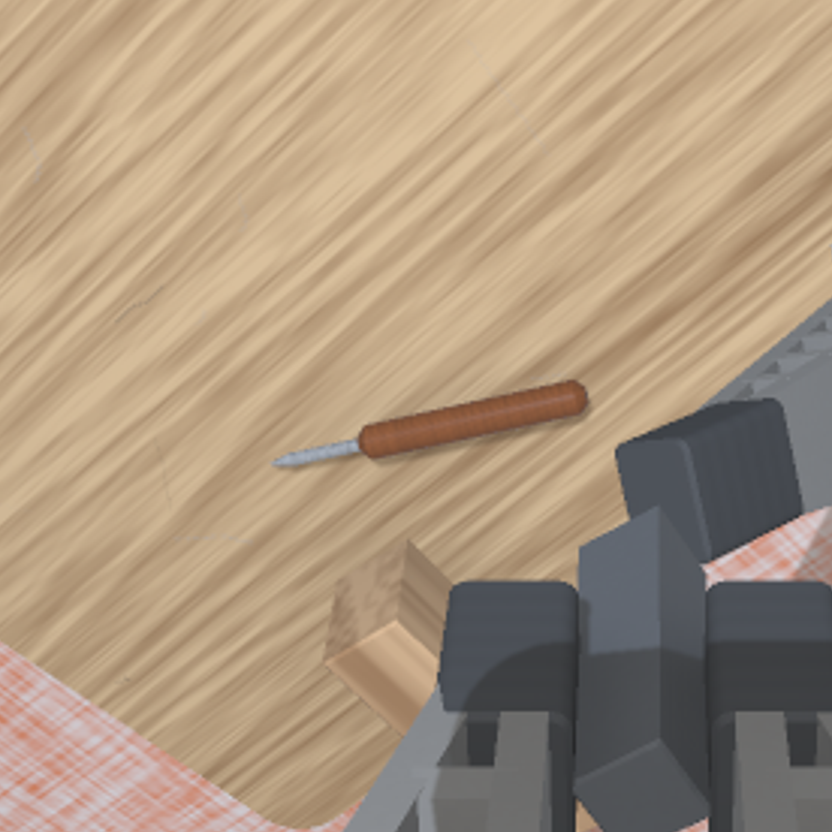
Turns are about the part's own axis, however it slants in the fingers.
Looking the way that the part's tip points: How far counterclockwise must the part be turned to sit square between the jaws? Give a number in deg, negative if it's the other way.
-31
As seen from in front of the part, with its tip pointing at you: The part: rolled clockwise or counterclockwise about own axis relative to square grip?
Clockwise
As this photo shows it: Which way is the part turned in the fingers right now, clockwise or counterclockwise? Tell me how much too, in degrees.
Counterclockwise, 31 deg
